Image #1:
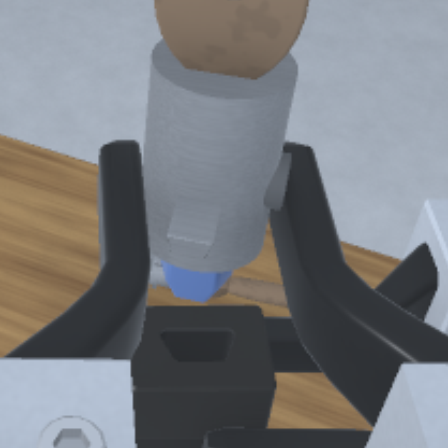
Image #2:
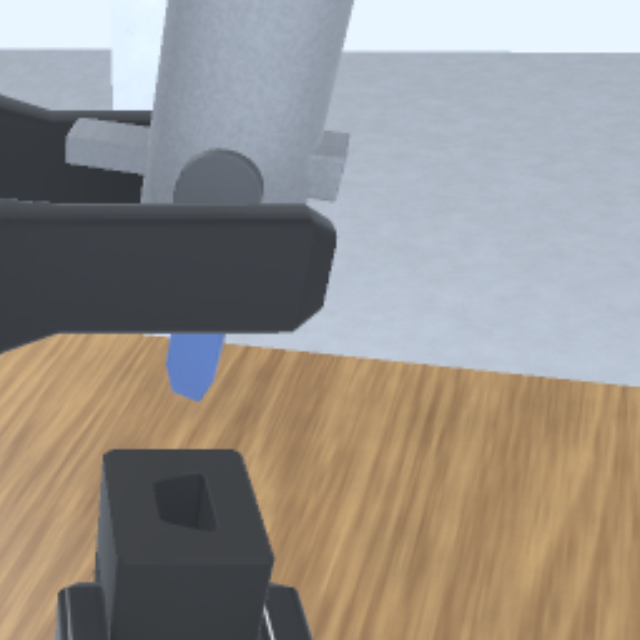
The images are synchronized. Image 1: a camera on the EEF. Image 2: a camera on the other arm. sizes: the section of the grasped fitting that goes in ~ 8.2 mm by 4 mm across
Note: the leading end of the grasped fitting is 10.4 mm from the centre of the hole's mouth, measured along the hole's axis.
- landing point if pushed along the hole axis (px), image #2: [176, 489]
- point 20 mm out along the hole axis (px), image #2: [212, 280]
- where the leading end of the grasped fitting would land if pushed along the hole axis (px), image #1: [185, 347]
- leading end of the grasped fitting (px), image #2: [189, 383]

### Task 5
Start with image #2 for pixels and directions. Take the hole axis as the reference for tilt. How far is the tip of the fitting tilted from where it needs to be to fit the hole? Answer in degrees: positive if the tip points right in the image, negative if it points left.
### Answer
-3°

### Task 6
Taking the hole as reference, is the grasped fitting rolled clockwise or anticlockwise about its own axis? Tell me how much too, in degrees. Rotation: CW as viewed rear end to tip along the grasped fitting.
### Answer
16° clockwise

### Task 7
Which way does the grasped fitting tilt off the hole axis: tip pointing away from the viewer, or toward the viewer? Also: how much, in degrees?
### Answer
1° away
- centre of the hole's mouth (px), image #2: [184, 500]
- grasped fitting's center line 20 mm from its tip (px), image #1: [210, 154]
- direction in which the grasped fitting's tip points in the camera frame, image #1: [0.00, 0.75, 0.66]
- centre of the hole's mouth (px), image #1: [198, 344]
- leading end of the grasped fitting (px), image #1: [191, 291]

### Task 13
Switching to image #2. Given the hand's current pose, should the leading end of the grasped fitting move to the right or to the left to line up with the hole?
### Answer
right
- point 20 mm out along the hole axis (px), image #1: [213, 229]

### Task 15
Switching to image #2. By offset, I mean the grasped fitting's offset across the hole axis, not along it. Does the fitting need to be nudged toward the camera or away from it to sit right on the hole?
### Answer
Toward it

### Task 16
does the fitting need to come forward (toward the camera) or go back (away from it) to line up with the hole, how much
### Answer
forward, 1.6 mm
